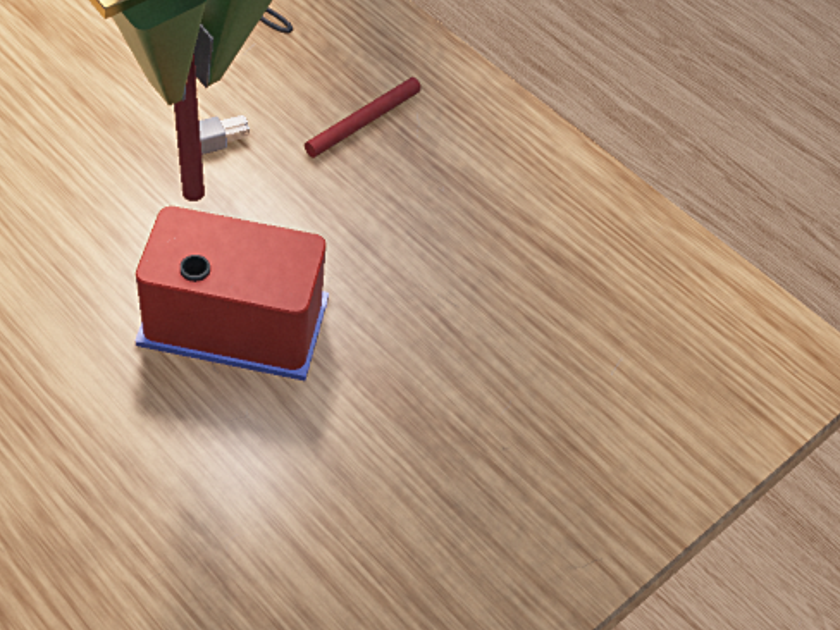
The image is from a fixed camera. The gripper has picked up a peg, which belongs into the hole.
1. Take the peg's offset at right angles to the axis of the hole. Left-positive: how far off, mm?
-1.6 mm
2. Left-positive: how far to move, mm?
1.6 mm
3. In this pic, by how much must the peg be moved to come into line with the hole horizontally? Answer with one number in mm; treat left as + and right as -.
+1.6 mm
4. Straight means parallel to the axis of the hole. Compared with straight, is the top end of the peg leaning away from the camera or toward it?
Away
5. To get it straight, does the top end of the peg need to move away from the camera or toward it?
Toward
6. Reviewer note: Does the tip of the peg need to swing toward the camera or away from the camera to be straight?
The tip needs to swing 5° away from the camera.
